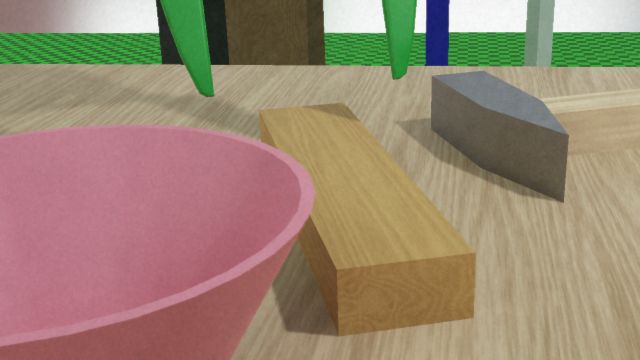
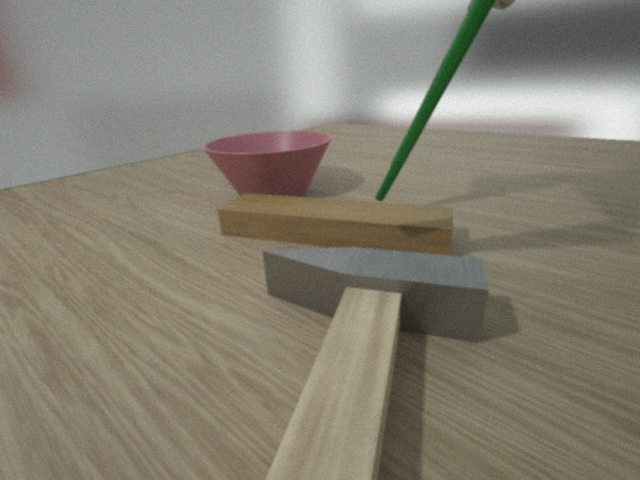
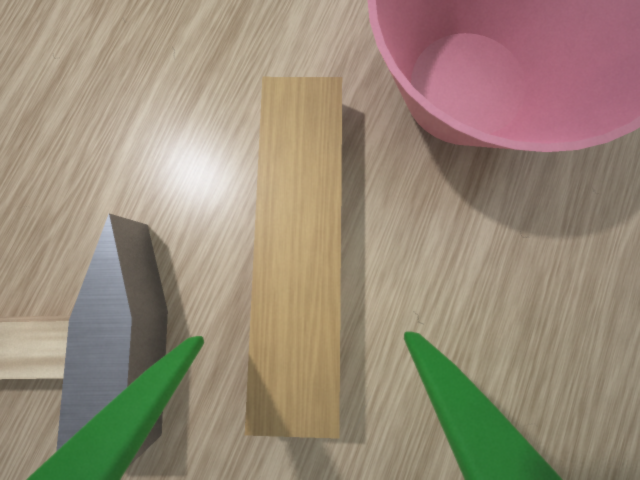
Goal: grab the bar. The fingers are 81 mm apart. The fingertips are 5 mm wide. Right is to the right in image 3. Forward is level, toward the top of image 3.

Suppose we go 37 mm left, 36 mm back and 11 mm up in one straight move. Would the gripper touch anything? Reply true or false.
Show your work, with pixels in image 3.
Path of the gripper's tip: (303, 338) to (194, 451)
Height above the table: 45 mm to 57 mm
Nothing is in the way.
Answer: false
